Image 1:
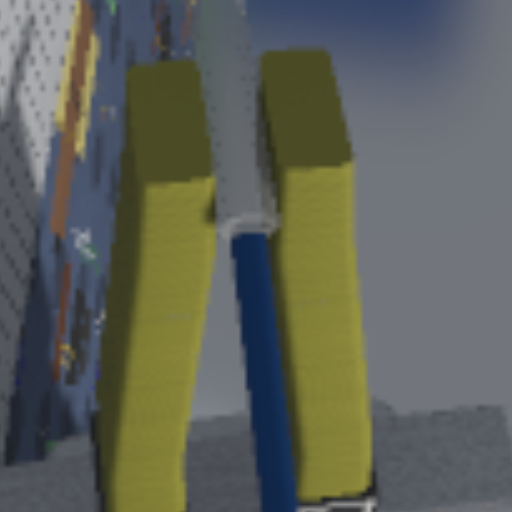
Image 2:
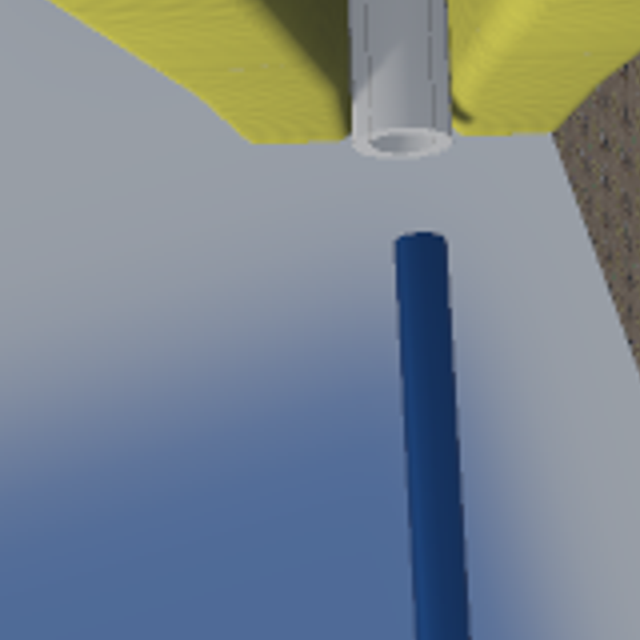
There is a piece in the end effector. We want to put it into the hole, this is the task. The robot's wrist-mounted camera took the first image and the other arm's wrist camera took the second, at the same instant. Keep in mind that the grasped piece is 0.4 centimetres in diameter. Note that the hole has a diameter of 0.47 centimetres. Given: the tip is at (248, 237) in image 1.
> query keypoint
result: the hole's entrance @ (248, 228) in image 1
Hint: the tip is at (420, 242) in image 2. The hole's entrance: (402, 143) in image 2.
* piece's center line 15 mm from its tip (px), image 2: (431, 432)

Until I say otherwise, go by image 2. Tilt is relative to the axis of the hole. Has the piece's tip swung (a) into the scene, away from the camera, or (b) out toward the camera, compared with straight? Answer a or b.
a

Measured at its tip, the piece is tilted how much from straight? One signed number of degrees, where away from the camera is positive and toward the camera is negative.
+8°

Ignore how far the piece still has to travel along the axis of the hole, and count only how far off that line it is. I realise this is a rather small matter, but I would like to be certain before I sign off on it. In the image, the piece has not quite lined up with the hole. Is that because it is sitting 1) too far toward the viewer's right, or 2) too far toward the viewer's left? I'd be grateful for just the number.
1

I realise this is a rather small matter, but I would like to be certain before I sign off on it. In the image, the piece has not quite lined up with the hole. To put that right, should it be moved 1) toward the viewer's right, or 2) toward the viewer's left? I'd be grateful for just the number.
2
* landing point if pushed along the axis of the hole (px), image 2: (417, 177)
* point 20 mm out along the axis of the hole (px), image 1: (271, 387)

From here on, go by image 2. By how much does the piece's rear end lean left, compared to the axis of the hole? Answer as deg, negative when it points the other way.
-1

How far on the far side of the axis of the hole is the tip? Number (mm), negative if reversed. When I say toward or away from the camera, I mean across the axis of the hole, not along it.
+8.6

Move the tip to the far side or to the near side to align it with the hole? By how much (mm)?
near side, 8.6 mm
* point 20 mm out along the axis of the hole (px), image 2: (413, 417)
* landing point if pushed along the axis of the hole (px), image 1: (242, 196)
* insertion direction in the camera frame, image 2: [-0.04, -0.99, 0.15]
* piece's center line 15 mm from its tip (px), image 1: (263, 370)
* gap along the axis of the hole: 5.1 mm

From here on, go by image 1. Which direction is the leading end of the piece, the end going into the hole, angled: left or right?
right

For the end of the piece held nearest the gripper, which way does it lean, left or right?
left
